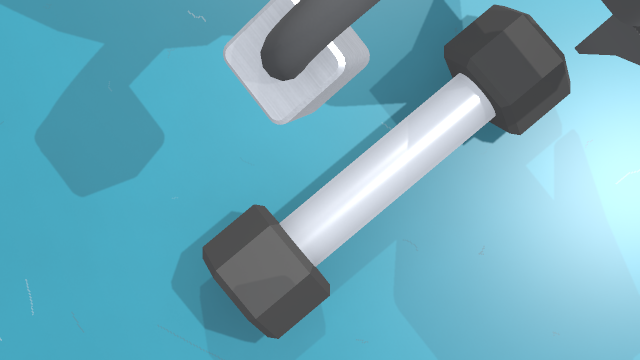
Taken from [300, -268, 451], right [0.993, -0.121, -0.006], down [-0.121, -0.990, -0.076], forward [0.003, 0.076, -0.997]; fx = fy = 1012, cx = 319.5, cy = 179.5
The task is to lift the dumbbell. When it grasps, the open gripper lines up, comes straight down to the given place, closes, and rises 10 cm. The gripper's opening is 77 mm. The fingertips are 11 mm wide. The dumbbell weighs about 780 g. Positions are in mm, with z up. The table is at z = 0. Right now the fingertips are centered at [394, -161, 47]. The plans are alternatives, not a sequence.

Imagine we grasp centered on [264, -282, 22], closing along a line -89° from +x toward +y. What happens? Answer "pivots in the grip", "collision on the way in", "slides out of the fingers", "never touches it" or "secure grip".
slides out of the fingers

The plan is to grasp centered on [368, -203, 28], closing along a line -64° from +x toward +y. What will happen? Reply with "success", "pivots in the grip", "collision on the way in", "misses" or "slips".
slips

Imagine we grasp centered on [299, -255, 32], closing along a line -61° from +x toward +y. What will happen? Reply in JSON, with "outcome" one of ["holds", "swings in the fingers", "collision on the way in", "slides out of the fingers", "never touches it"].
{"outcome": "slides out of the fingers"}

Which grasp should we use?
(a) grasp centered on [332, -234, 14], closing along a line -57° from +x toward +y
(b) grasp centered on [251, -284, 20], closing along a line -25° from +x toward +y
(a)
